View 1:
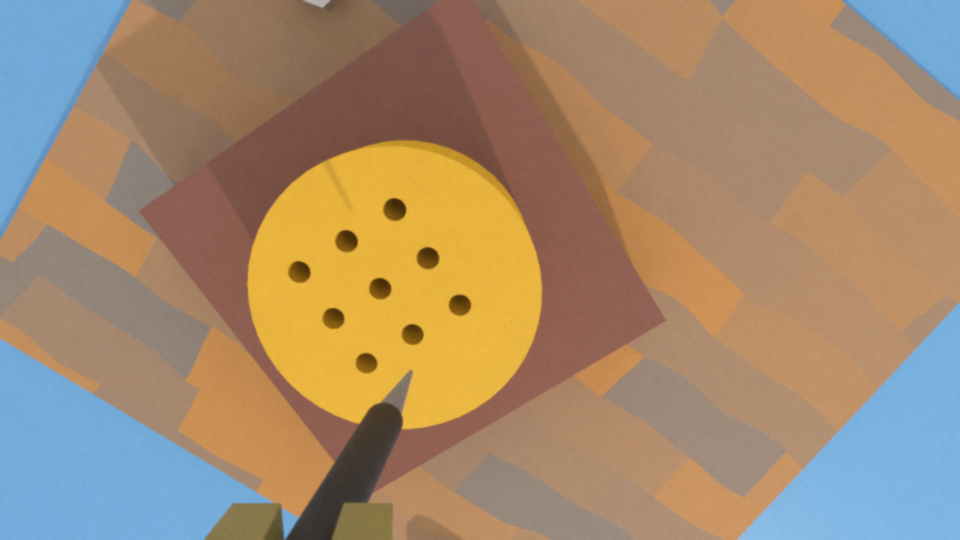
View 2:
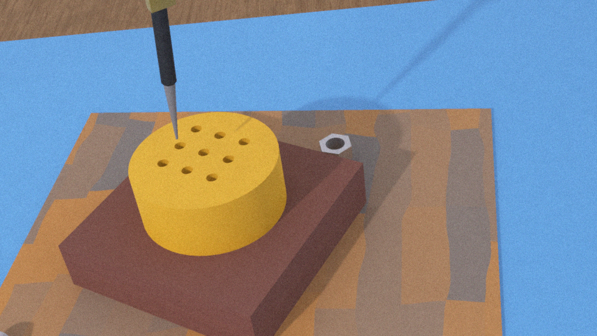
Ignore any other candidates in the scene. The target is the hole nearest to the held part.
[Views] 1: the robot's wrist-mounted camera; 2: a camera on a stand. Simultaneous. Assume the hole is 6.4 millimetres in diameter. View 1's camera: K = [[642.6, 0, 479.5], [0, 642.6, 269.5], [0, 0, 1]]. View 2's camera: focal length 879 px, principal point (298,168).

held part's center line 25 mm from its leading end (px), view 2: (171,96)
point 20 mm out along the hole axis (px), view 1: (404,361)
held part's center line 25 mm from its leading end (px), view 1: (392,406)
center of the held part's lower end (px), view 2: (176,138)
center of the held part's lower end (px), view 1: (410,372)
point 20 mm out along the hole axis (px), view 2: (179,141)
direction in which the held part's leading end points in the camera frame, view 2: [0.04, 0.83, 0.56]
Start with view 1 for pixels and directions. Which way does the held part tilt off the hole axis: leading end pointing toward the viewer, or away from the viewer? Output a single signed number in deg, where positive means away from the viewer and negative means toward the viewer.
5
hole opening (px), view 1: (412,334)
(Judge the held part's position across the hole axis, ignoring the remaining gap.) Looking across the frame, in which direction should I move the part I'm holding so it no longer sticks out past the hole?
To the left.
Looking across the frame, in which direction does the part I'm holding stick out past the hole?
To the right.
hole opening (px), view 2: (187,170)
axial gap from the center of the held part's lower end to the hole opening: 23.4 mm
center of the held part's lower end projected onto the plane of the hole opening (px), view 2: (185,173)
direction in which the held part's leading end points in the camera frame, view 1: [0.05, -0.13, 0.99]
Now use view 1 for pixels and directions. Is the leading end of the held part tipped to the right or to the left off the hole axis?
right
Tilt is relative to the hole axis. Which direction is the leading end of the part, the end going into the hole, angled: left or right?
right
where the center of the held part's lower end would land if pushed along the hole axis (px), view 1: (419,339)
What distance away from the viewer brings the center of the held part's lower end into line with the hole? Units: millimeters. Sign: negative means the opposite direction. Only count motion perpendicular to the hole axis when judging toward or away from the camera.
-1.0
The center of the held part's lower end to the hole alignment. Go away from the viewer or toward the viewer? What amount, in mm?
1.0 mm toward
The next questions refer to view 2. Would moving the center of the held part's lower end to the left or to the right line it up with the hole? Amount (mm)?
1.1 mm right
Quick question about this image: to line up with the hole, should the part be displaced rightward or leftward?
It should be displaced rightward.
